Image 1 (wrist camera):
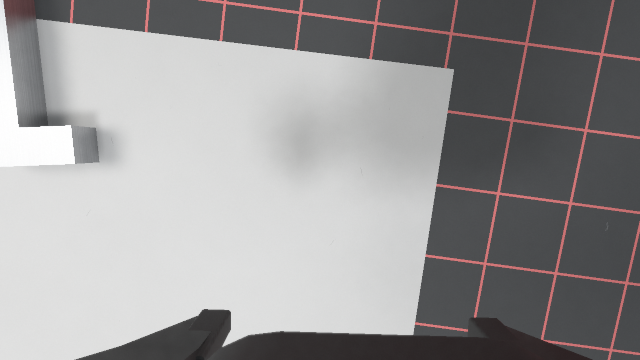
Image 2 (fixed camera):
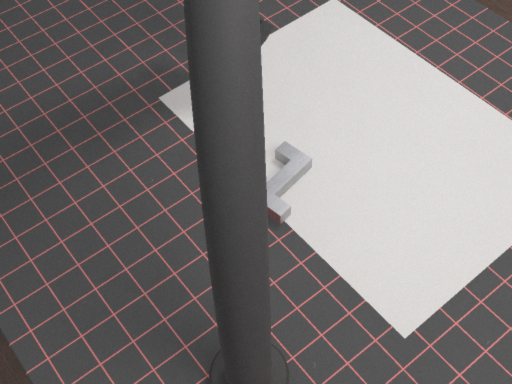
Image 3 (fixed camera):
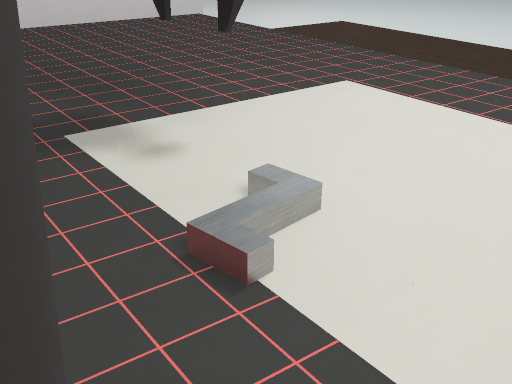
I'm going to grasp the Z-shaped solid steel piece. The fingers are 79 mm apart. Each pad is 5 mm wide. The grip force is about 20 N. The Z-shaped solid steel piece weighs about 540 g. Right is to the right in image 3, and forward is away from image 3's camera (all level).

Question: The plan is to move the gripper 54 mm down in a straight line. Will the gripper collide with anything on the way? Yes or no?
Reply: No
